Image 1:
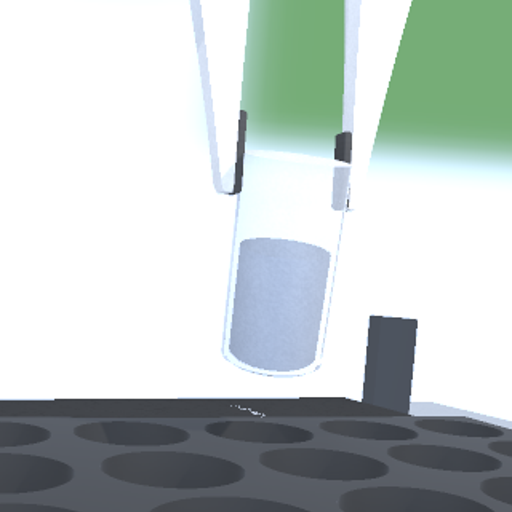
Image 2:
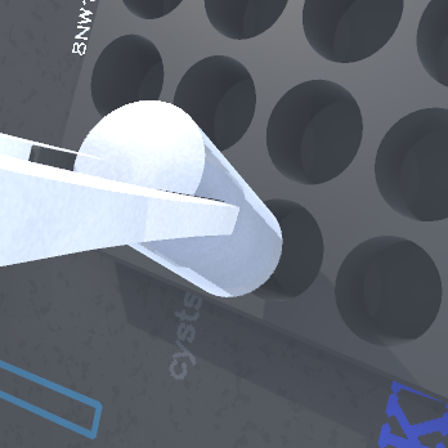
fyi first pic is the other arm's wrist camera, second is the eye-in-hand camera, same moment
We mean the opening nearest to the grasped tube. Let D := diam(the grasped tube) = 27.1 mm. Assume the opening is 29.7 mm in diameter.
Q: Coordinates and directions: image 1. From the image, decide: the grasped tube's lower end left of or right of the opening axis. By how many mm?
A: Right, 2 mm
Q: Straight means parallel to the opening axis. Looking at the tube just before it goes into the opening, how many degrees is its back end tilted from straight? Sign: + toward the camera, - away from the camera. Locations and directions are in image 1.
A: +17°
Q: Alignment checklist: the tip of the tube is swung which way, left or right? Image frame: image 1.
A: left
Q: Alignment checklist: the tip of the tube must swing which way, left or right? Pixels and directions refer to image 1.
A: right
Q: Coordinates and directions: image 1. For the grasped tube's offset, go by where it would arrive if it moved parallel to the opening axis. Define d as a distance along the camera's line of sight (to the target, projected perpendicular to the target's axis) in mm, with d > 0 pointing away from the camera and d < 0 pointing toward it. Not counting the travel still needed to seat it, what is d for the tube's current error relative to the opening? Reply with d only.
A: 2
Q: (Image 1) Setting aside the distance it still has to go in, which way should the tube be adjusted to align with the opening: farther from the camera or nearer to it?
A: Nearer
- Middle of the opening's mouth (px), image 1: (259, 431)
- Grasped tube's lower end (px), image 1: (271, 358)
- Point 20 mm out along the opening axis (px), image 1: (264, 357)
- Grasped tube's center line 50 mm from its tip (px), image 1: (295, 171)
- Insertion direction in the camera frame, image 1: [-0.07, 0.99, 0.14]
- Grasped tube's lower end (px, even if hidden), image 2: (233, 247)
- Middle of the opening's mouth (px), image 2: (276, 250)
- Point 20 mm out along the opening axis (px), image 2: (241, 246)
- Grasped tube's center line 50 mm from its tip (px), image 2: (145, 173)
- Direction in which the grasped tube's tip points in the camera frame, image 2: [0.24, 0.26, 0.93]
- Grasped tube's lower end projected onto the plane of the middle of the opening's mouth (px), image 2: (268, 250)
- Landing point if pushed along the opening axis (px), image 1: (265, 430)
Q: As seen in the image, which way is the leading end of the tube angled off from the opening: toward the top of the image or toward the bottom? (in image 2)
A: bottom
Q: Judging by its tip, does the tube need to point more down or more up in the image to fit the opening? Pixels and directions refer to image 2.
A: up
